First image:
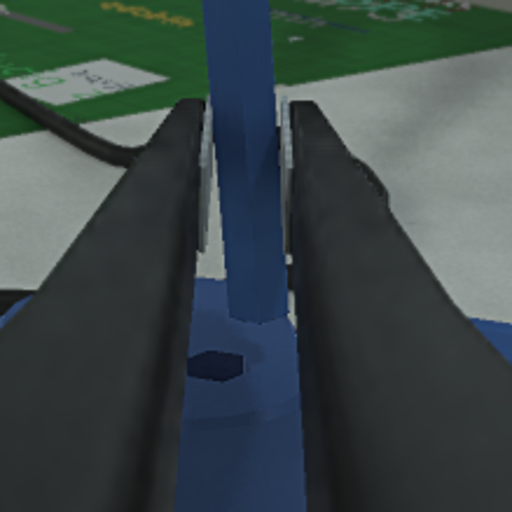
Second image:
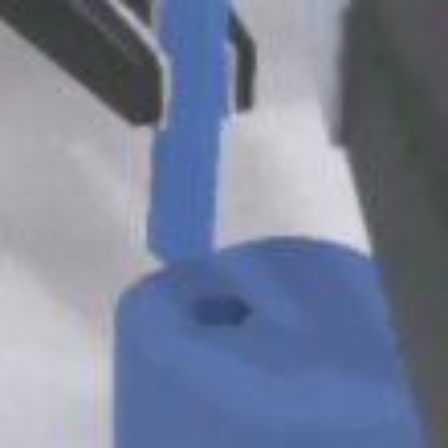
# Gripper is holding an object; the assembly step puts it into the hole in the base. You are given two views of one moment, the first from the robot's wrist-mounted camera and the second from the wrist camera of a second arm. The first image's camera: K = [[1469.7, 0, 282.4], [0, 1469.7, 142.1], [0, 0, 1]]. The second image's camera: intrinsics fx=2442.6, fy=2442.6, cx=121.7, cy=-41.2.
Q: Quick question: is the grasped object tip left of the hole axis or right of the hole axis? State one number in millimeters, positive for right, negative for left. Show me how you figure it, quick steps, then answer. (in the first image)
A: Tip at (259, 309), hole at (216, 365)
Gap along the axis ≈ 7.0 mm
Pushed straight in, it lands at (258, 369)
Its miss has a component of 42.0 px right
Scale that way ≈ 9.32 px/mm
Offset = 42.0 / 9.32 = 4.5 mm
Answer: 4.5
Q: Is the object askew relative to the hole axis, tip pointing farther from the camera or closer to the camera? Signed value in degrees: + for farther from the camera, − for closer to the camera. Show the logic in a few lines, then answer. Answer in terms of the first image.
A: If it were straight, the object would be seen about 66° from end-on
It's seen about 59° from end-on
Its top leans 66 - 59 = 7° closer to the camera, so its tip points farther from the camera
Answer: 7
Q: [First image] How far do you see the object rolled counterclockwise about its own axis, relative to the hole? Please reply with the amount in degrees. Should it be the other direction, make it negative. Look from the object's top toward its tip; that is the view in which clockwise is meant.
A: -13
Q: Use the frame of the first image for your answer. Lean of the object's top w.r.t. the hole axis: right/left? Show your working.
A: Tip at (259, 309)
30 mm back along its center line: (239, 44)
If it were straight, that would be at (266, 32)
The difference has a component of 26.8 px left
At about 10.18 px/mm, that's 26.8 / 10.18 = 2.6 mm
Its top leans asin(2.6 / 30) = 5° that way, so its tip points right
Answer: left
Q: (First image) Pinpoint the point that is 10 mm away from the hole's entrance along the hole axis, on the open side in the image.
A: (217, 279)
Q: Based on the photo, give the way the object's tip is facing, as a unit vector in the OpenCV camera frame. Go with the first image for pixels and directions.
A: [0.06, 0.91, 0.42]
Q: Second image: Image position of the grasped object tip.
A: (178, 256)
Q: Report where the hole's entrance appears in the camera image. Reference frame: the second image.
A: (218, 310)
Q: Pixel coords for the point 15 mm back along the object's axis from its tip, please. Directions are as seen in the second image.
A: (187, 122)
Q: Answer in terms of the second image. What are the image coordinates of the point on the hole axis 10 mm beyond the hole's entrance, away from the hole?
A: (221, 228)
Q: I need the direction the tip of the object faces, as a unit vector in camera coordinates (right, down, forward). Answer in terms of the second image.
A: [-0.05, 0.97, 0.23]
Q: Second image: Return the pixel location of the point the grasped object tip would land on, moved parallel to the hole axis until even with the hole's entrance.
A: (177, 313)
